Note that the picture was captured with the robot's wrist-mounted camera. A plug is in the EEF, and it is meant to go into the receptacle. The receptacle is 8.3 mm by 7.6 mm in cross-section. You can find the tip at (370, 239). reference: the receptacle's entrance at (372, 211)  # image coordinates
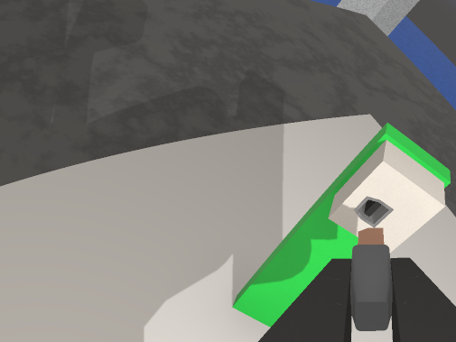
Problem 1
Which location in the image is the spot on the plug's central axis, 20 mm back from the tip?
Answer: (371, 278)
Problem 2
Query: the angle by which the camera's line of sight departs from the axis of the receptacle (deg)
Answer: 38
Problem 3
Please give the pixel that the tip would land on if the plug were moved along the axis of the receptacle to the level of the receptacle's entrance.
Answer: (375, 208)
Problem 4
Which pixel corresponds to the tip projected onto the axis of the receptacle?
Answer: (367, 241)
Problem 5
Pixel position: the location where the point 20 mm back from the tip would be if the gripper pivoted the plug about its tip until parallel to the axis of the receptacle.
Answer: (362, 289)
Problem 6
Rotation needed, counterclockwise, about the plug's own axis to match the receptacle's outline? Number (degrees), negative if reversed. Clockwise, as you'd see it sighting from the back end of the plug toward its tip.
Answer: -39
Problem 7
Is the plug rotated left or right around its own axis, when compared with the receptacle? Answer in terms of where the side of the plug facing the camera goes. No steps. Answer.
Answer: Left
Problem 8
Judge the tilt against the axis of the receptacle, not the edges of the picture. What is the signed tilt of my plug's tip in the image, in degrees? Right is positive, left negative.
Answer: -5°
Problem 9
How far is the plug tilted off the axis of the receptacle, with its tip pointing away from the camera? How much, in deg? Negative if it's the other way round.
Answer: 12
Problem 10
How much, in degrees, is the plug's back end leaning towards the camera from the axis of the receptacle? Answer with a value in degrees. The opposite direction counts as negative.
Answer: 12
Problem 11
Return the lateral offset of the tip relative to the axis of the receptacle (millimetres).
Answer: 1.5
